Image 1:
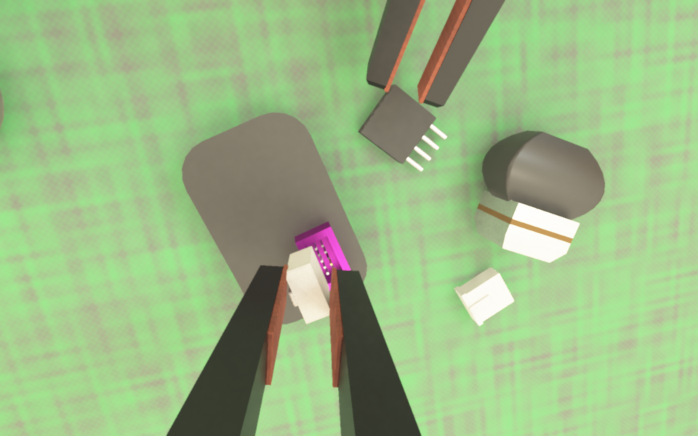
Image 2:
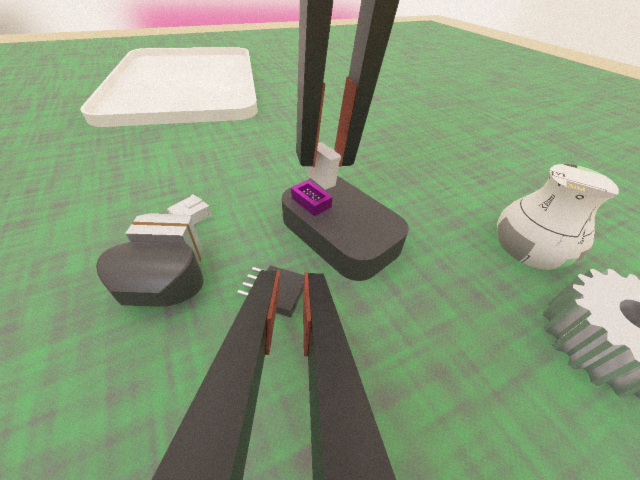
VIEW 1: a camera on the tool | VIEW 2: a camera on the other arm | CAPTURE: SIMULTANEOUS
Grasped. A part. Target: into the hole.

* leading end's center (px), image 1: [309, 270]
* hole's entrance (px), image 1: [325, 261]
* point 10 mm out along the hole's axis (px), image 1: [328, 271]
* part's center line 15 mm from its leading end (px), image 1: [308, 289]
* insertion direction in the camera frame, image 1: [-0.15, -0.24, 0.96]
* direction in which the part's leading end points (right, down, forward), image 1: [-0.07, -0.24, 0.97]
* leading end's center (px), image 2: [321, 181]
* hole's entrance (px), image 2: [311, 192]
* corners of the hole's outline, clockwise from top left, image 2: [297, 188], [308, 183], [326, 196], [315, 202]
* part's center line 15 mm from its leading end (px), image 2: [324, 156]
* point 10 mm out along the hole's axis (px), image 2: [311, 177]
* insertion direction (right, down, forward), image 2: [-0.04, 0.71, 0.71]
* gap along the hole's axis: 6 mm
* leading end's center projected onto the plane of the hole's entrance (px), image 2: [320, 190]
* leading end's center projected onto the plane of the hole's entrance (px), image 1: [308, 264]
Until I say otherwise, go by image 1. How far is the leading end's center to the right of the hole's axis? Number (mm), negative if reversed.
-6
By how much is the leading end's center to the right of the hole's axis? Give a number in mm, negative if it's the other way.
-6
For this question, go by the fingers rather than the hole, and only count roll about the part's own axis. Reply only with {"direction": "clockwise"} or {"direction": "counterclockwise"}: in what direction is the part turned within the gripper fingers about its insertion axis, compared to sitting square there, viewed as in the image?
{"direction": "counterclockwise"}
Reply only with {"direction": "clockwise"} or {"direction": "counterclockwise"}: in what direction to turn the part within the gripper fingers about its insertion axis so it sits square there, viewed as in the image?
{"direction": "clockwise"}
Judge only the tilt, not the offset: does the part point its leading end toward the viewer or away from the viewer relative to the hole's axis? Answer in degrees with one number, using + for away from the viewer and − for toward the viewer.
1
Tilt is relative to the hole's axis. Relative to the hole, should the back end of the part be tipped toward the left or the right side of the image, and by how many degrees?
Toward the right side, 5 degrees
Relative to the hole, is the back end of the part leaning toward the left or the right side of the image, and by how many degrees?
Toward the left side, 5 degrees
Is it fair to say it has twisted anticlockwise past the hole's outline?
No
